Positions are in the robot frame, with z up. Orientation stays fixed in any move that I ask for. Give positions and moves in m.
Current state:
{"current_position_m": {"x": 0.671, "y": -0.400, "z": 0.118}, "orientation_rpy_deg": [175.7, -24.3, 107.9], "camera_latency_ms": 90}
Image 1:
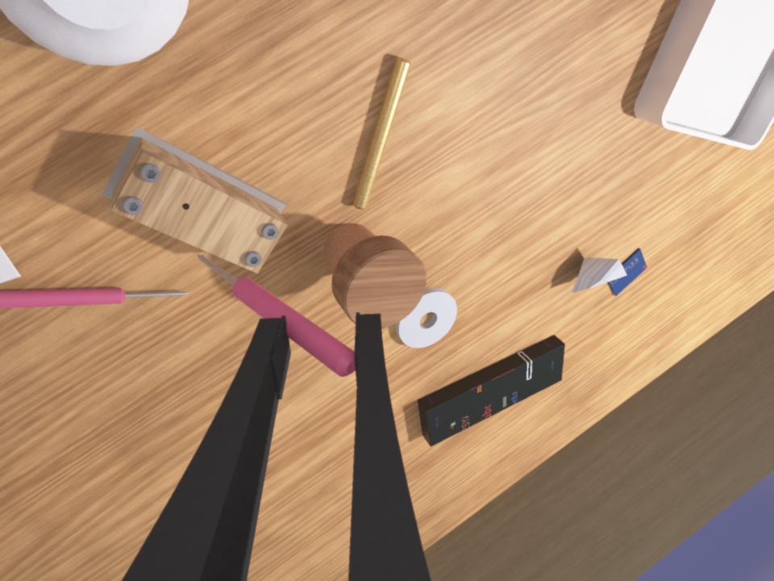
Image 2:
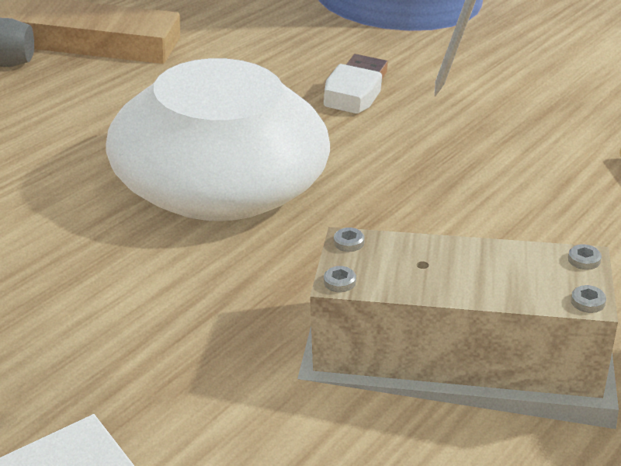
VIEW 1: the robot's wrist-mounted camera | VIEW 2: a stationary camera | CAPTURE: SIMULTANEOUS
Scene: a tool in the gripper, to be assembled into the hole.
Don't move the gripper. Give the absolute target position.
{"x": 0.671, "y": -0.400, "z": 0.118}
